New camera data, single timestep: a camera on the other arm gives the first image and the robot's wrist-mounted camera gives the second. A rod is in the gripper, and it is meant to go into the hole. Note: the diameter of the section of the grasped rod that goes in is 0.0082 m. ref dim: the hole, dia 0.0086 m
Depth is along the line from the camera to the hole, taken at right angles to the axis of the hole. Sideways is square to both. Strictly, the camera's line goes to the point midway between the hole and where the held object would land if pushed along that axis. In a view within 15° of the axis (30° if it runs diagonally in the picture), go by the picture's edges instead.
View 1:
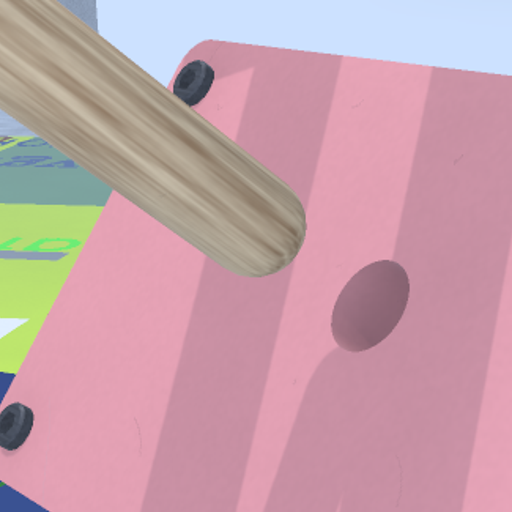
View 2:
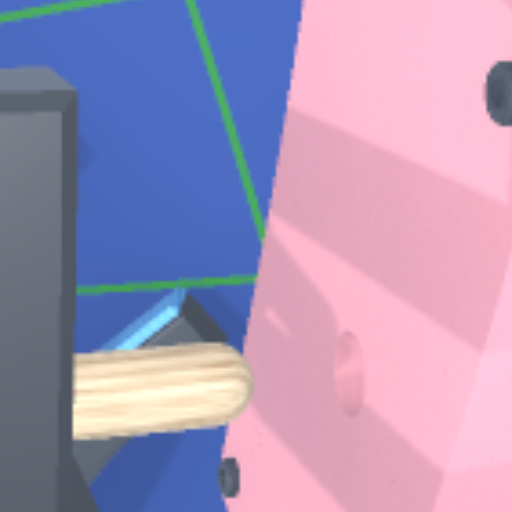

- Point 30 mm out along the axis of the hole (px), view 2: (52, 392)
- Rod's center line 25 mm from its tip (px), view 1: (53, 73)
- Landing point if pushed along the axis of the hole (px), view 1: (369, 305)
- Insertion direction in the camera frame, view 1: [0.65, 0.38, 0.66]
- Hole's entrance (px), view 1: (369, 305)
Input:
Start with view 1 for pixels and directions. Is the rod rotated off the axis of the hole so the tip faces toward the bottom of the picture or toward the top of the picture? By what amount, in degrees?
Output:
Down, 2°
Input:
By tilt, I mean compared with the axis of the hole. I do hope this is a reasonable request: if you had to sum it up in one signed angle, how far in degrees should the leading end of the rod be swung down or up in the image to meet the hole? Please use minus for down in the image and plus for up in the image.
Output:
+2°
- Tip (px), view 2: (251, 380)
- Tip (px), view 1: (287, 250)
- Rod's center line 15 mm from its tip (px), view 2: (101, 394)
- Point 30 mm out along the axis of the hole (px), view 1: (102, 125)
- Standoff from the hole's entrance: 10.3 mm
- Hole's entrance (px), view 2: (349, 373)
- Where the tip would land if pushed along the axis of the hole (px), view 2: (349, 373)
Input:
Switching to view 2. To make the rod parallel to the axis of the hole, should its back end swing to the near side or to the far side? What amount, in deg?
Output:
Far side, 1°
